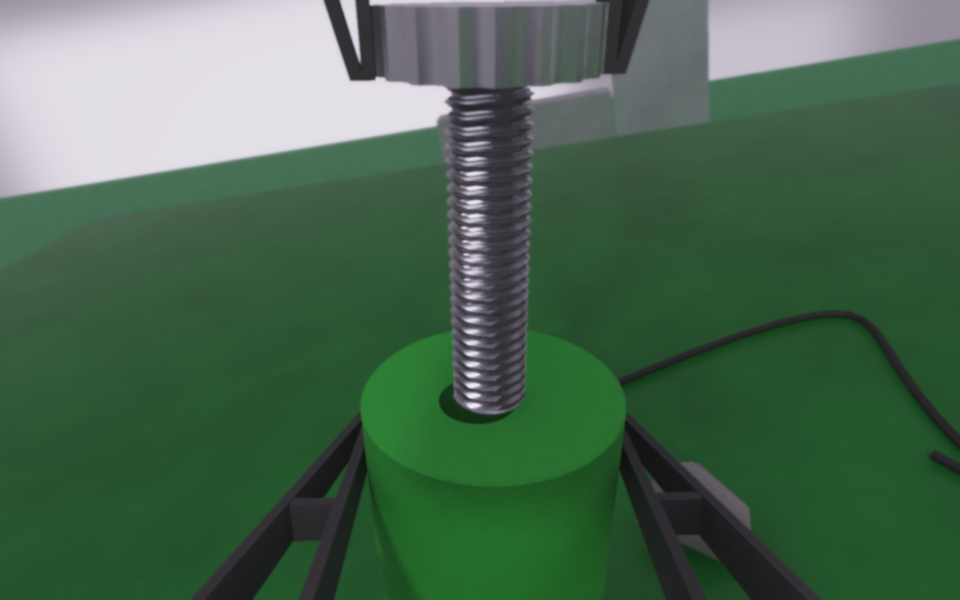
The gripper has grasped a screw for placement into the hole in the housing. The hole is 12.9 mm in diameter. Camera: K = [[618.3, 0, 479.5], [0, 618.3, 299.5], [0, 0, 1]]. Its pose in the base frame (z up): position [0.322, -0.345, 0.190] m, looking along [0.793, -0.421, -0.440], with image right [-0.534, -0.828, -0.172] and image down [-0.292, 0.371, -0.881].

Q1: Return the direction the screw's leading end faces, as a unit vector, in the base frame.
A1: [0.09, 0.14, -0.99]
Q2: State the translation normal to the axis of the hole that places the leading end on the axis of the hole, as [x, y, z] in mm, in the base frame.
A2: [0.4, 1.9, 0.3]
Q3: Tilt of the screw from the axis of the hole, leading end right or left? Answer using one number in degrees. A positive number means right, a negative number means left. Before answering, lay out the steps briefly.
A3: Leading end at (489, 395)
50 mm back along its center line: (489, 73)
If it were straight, that would be at (489, 73)
The difference has a component of 0.0 px right
At about 7.82 px/mm, that's 0.0 / 7.82 = 0.0 mm
Its tail end leans asin(0.0 / 50) = 0° that way
Answer: 0
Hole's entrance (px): (478, 399)
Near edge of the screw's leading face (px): (489, 416)
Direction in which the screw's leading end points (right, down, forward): [0.01, 0.89, 0.45]
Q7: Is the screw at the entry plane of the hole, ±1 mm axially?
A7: Yes
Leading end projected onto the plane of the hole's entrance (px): (489, 396)
